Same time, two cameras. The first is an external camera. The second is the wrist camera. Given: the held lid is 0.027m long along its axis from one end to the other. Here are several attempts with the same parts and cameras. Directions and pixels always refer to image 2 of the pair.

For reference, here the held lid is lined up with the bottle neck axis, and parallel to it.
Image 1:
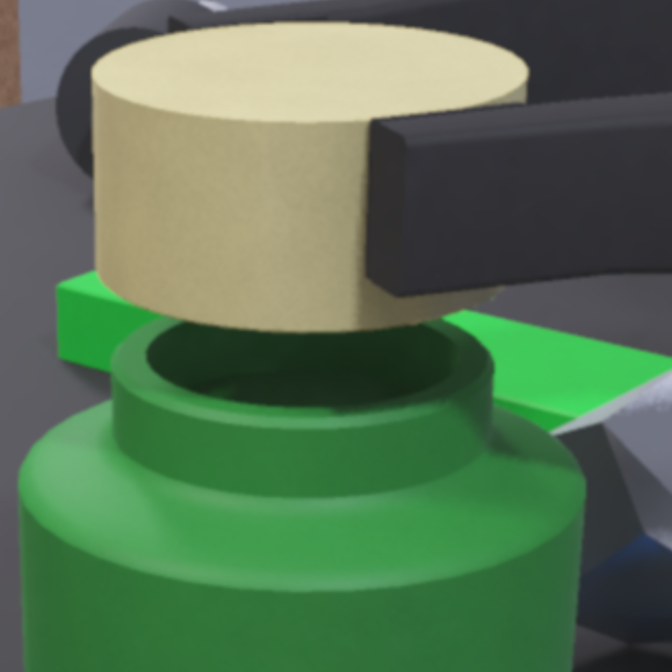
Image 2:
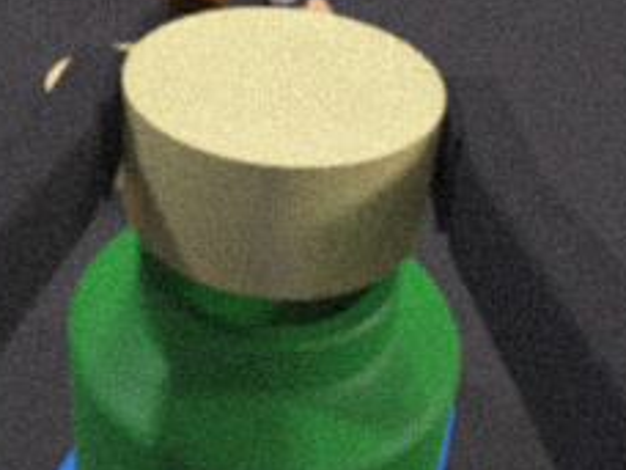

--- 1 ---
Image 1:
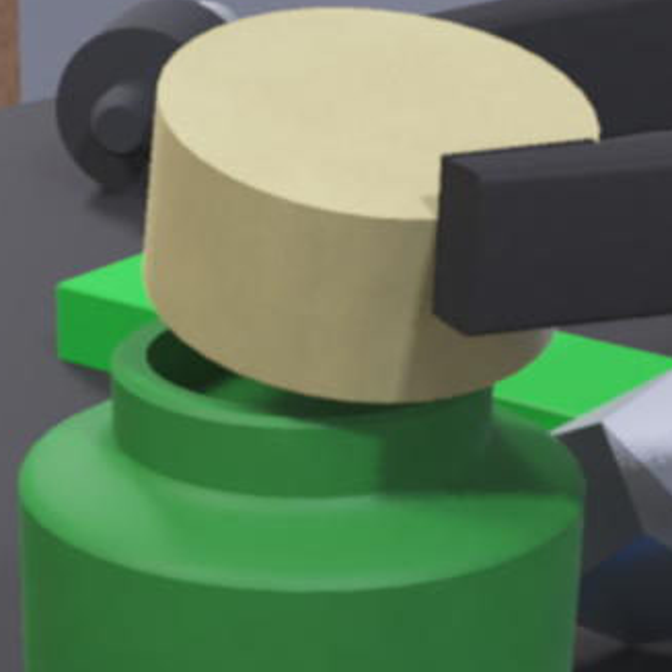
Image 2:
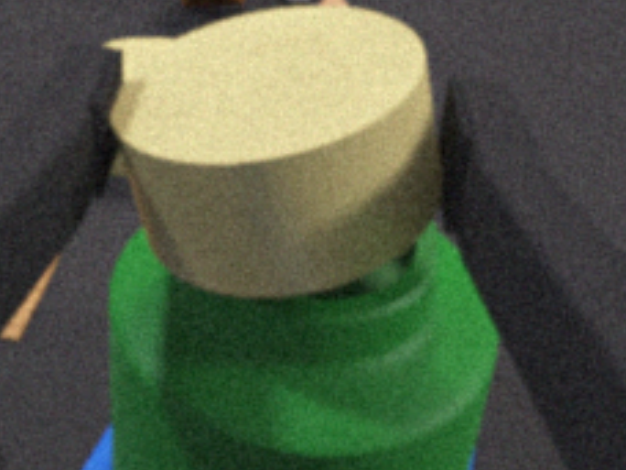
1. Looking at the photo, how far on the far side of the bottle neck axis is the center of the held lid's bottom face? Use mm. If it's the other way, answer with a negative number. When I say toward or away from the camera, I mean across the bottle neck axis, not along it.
-5.4
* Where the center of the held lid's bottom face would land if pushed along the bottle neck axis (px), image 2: (285,238)
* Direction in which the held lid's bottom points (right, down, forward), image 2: [0.23, 0.89, 0.40]

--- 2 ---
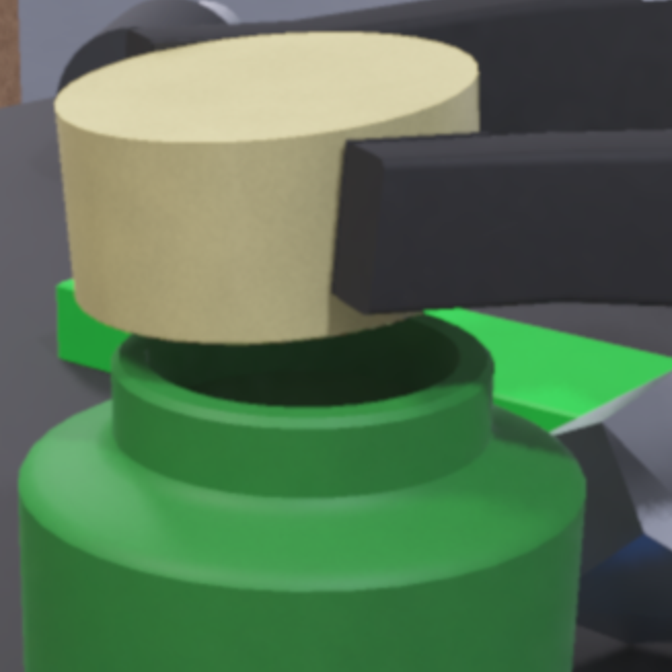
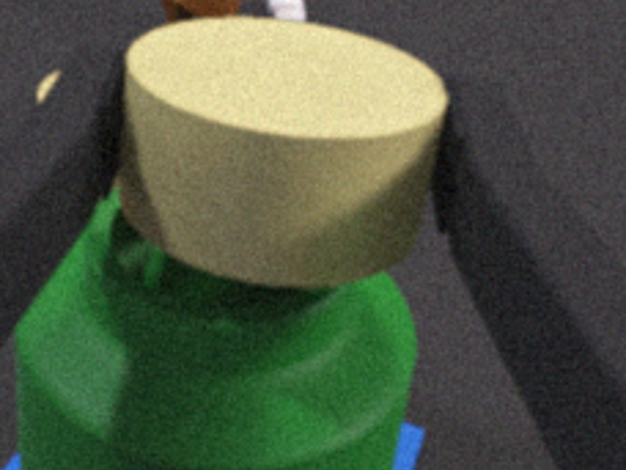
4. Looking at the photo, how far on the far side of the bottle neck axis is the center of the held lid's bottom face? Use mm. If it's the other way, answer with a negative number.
-0.3
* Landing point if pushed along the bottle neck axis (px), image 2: (263,238)
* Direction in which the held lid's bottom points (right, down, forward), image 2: [-0.09, 0.94, 0.33]
